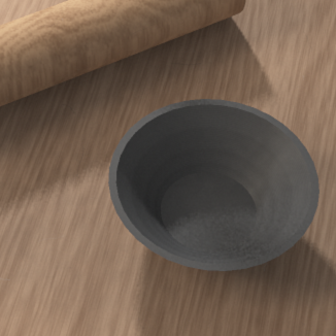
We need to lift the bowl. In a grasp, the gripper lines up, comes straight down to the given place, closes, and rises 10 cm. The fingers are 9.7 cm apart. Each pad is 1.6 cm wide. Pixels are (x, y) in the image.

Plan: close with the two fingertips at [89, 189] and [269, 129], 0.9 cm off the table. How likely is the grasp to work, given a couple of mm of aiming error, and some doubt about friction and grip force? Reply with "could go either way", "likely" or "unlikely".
could go either way
